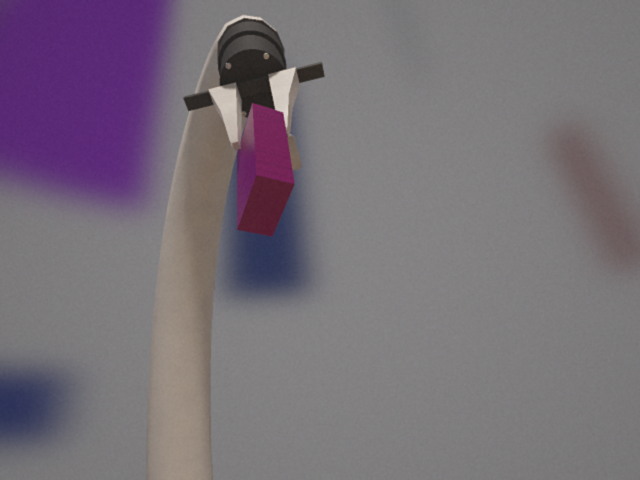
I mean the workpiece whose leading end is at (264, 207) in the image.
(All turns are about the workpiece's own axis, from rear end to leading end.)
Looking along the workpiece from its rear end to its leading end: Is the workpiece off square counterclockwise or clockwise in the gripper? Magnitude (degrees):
Counterclockwise, 31.8°

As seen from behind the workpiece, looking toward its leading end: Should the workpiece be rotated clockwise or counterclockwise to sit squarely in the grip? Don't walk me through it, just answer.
Clockwise
